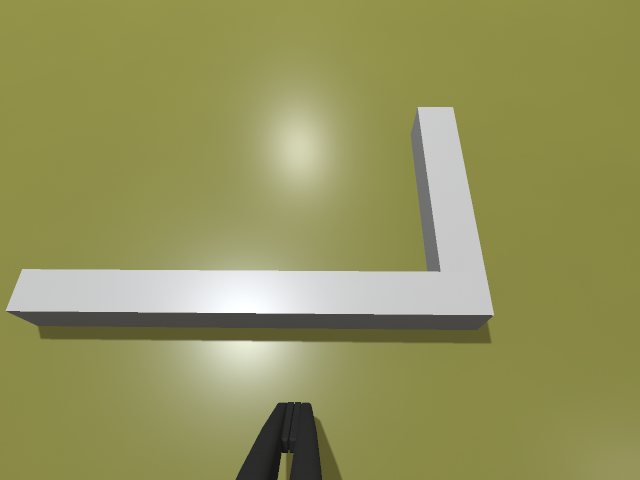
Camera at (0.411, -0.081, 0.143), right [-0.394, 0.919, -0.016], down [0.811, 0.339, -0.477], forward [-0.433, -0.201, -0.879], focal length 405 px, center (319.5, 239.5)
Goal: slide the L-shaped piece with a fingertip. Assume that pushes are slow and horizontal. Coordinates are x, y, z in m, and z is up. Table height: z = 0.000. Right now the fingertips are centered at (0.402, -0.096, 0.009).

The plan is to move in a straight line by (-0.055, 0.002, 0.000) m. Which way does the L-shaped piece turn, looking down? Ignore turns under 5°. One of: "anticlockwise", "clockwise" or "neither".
anticlockwise

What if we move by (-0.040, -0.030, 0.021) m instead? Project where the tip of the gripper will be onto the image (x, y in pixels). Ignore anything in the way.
(256, 235)

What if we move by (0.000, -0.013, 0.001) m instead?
(255, 389)

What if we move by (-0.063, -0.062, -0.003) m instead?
(224, 192)

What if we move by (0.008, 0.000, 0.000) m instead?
(283, 434)
